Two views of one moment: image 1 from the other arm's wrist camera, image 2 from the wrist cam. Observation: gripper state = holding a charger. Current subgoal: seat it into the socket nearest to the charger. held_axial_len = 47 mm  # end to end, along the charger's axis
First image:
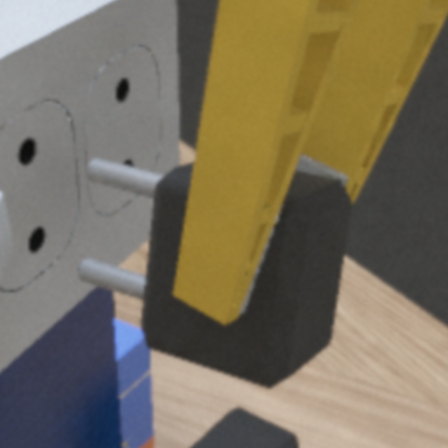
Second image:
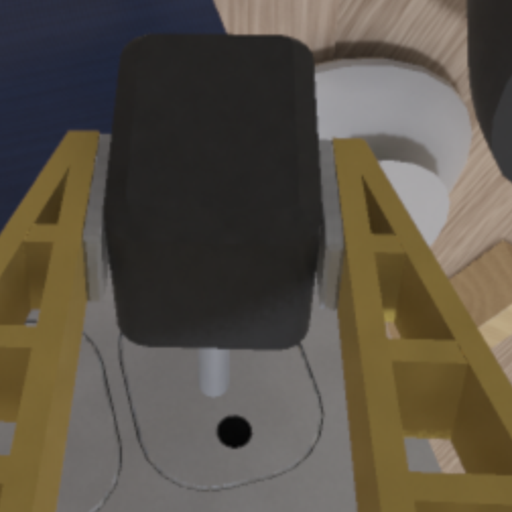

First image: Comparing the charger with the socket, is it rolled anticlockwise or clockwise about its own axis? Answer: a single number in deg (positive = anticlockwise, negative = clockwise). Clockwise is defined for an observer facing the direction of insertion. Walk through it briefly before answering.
Across its leading end, its midline runs from [82, 279] to [93, 158]
Matched to the socket, that would run from [92, 272] to [82, 163]
So it's rolled about 16° clockwise
Final answer: -16
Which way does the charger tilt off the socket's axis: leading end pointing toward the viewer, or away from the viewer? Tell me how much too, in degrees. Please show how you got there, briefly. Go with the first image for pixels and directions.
If it were straight, the charger would be seen about 59° from end-on
It's seen about 57° from end-on
Its back end leans 59 - 57 = 2° toward the viewer, so its leading end points away from the viewer
Final answer: away, 2°
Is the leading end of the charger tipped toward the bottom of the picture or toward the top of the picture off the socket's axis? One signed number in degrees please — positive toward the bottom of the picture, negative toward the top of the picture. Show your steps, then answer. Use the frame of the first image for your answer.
Leading end at [87, 219]
30 mm back along its center line: [232, 261]
If it were straight, that would be at [233, 263]
The difference has a component of 1.6 px toward the top of the picture
At about 5.88 px/mm, that's 1.6 / 5.88 = 0.3 mm
Its back end leans asin(0.3 / 30) = 1° that way, so its leading end points toward the bottom of the picture
Final answer: 1
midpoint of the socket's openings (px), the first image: [32, 196]
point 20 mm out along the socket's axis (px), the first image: [123, 223]
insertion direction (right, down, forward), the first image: [-0.90, -0.23, 0.37]
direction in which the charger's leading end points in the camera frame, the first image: [-0.90, -0.21, 0.39]
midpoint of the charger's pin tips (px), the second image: [215, 325]
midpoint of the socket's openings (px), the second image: [217, 376]
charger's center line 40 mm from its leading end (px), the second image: [214, 151]
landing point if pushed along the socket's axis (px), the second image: [216, 368]
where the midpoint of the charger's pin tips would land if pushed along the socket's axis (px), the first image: [32, 203]
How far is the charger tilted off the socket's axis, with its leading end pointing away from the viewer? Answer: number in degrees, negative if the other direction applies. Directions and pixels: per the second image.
1
